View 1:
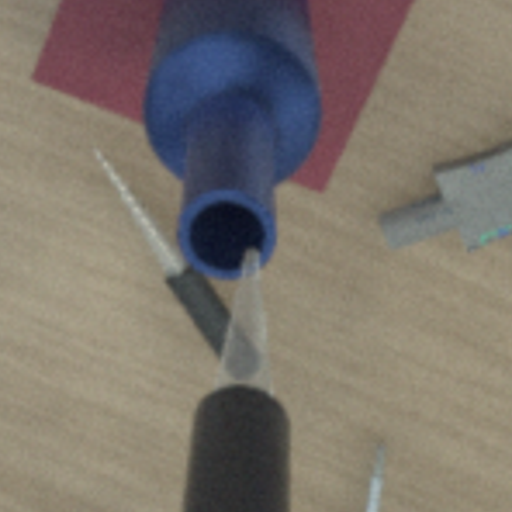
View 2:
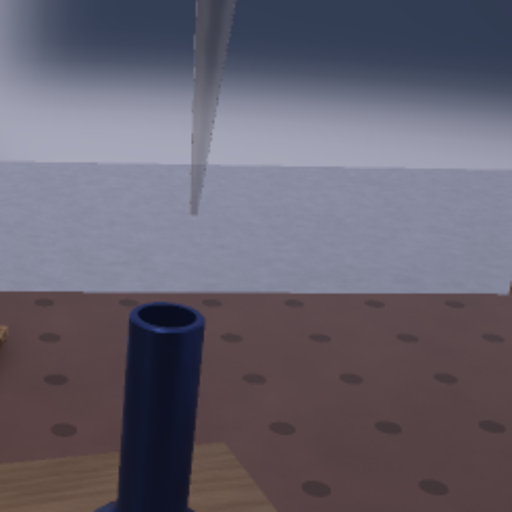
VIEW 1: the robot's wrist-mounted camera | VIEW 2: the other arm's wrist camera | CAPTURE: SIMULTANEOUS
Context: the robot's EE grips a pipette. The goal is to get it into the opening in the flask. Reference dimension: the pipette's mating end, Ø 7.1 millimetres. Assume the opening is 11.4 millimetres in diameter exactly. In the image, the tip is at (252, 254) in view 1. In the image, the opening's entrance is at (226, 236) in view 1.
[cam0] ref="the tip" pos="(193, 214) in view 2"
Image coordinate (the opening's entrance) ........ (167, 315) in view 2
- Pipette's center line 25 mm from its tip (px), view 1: (246, 347)
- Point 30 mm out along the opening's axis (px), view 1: (223, 333)
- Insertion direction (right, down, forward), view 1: [0.15, -0.31, 0.94]
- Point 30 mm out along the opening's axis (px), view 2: (179, 162)
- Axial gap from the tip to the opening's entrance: 22.9 mm
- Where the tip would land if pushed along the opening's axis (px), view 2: (183, 334)
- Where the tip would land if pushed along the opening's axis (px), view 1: (252, 187)
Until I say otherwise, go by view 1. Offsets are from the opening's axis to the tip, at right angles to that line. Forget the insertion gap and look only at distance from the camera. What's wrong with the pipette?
Too close to the camera.
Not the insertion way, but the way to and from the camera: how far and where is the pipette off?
7.9 mm too close to the camera
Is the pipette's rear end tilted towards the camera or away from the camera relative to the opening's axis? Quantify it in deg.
0°
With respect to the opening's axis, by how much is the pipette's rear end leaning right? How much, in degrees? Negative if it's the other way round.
-2
